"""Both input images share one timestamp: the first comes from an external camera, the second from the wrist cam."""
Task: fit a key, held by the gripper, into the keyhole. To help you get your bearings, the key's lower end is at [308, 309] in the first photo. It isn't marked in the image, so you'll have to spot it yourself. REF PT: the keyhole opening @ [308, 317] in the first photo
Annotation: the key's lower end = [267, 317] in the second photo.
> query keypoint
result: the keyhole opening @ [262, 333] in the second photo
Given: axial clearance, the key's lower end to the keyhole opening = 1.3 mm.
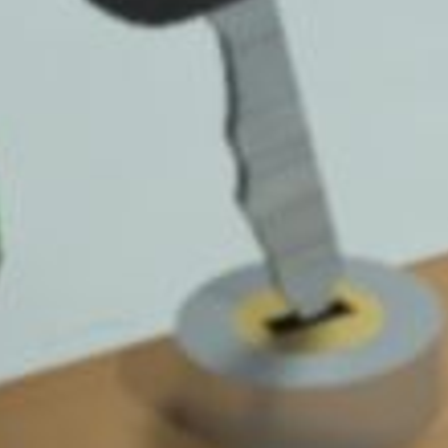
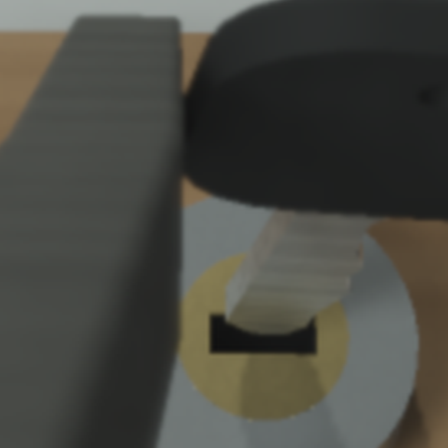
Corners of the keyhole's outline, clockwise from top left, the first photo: [258, 322], [341, 297], [358, 312], [275, 337]
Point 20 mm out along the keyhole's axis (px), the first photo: [298, 121]
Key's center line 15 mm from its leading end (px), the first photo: [270, 164]
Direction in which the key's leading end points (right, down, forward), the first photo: [0.24, 0.89, 0.40]
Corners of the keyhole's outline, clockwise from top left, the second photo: [208, 312], [315, 314], [317, 355], [208, 353]
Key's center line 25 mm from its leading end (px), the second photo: [338, 219]
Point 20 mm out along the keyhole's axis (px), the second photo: [275, 227]
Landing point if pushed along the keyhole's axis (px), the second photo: [266, 324]
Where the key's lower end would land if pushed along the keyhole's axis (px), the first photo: [309, 322]

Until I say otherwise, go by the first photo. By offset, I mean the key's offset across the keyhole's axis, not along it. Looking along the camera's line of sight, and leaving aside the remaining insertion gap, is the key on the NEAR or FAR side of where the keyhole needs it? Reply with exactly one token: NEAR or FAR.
NEAR

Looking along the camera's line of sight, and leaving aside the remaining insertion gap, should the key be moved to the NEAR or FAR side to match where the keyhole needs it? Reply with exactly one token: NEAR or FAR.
FAR

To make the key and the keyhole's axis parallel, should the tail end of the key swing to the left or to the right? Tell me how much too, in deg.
10° right

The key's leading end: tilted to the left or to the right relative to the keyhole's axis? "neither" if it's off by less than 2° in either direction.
Right

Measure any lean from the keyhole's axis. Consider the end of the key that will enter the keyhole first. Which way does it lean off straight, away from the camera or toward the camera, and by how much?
Toward the camera, 2°
